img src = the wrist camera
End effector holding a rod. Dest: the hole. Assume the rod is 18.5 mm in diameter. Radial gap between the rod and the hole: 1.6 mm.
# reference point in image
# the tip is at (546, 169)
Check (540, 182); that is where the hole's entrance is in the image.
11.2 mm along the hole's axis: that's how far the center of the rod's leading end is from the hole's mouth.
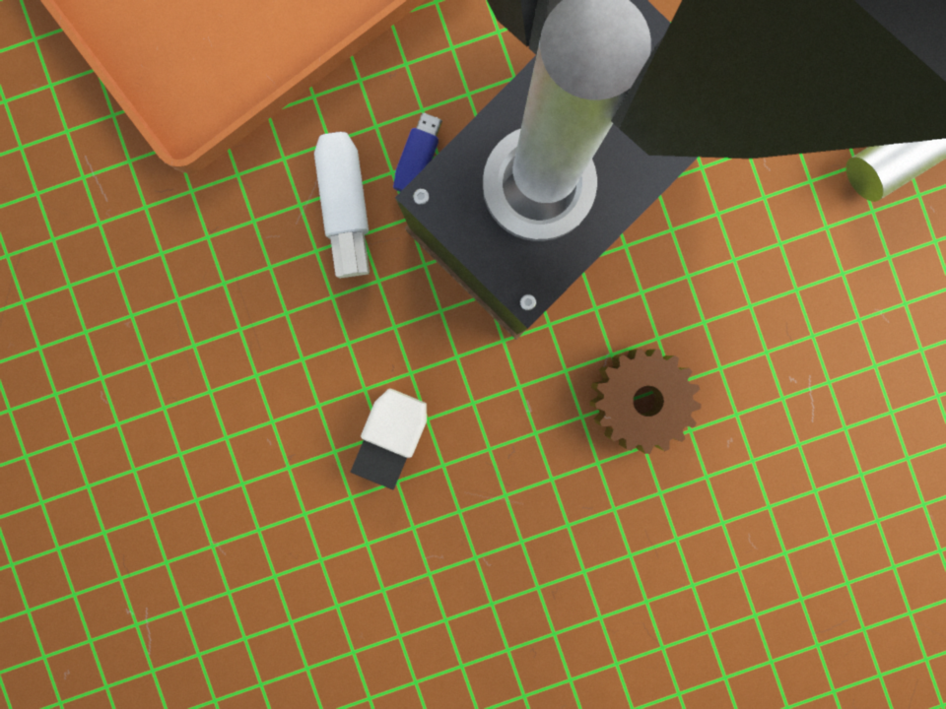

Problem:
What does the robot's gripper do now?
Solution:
It's lined up and straight, so push it straight in.
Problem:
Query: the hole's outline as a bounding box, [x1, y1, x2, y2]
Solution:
[503, 145, 577, 219]
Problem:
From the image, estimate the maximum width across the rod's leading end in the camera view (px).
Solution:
67 px
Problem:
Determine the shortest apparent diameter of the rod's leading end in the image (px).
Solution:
66 px
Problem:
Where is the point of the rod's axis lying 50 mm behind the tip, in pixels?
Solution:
(569, 110)
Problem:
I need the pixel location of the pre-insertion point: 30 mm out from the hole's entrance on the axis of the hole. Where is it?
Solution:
(550, 154)
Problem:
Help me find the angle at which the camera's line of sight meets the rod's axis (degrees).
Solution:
15°
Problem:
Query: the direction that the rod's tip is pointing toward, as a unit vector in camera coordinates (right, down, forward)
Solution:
[0.00, 0.00, 1.00]
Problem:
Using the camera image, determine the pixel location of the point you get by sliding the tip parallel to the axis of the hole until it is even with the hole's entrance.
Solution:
(542, 179)
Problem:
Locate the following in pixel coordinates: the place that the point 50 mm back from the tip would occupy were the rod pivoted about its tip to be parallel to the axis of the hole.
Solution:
(570, 110)
